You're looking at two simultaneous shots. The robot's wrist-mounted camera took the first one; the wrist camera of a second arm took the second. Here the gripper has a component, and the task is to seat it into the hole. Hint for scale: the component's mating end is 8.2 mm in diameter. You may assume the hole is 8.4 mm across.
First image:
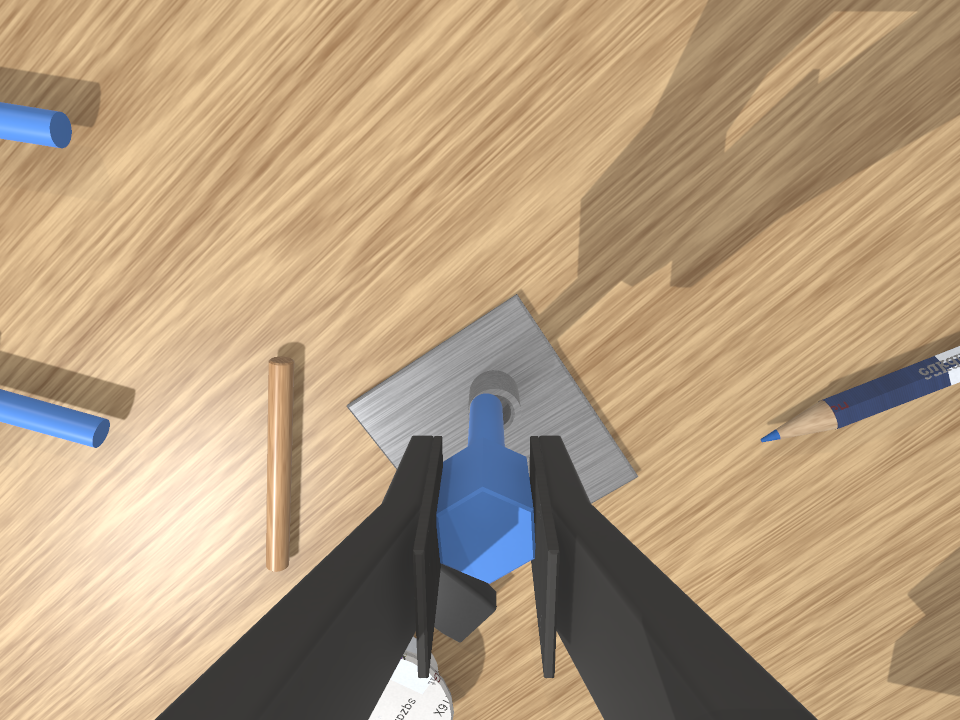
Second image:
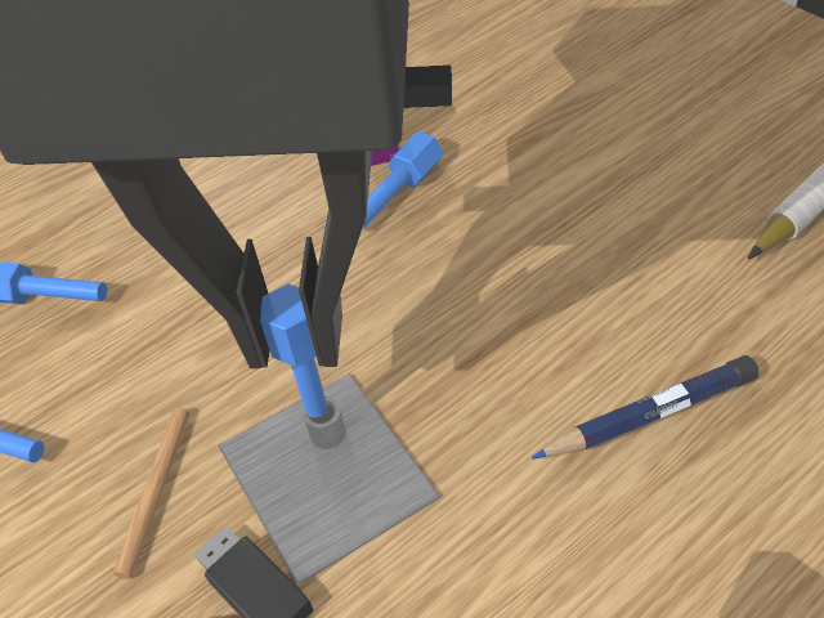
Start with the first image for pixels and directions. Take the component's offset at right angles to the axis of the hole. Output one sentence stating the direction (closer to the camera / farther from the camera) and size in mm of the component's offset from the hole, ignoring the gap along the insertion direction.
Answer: The component is 1.5 mm closer to the camera.
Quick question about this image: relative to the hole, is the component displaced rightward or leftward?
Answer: It's displaced leftward.
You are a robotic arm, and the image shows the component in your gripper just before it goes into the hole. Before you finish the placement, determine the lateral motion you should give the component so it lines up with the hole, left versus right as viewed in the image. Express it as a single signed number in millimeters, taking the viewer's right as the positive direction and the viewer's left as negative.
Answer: +2.1 mm
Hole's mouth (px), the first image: [494, 413]
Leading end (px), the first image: [486, 408]
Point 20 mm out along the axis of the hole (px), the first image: [495, 448]
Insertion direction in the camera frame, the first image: [0.00, -0.31, 0.95]
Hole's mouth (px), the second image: [321, 411]
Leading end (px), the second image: [316, 407]
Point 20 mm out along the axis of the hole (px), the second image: [312, 379]
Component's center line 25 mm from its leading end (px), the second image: [304, 367]
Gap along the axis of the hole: 0.1 mm
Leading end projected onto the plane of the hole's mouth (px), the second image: [316, 408]
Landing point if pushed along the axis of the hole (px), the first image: [486, 408]
